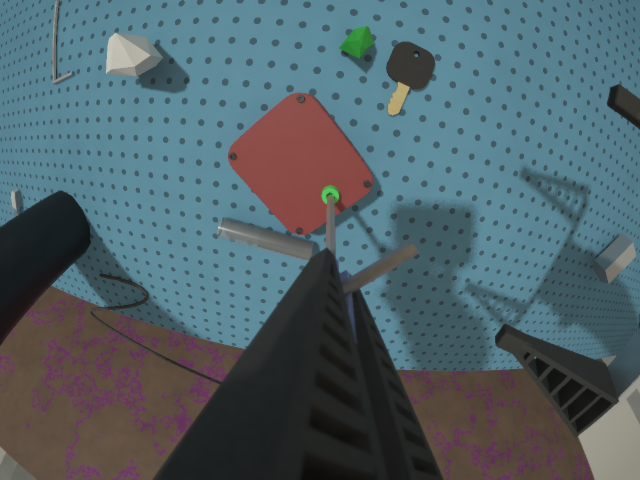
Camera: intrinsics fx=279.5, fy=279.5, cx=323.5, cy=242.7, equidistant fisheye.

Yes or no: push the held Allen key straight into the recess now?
Yes. It's lined up and straight, so guide it straight in.
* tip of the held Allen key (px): [330, 197]
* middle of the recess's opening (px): [330, 196]
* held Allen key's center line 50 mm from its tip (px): [330, 244]
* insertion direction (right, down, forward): [0.03, -0.50, 0.87]
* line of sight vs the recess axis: 20°
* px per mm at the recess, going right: 1.8
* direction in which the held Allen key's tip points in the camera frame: [0.02, -0.50, 0.87]
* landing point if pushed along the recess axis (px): [330, 196]
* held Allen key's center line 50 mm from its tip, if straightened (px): [329, 244]
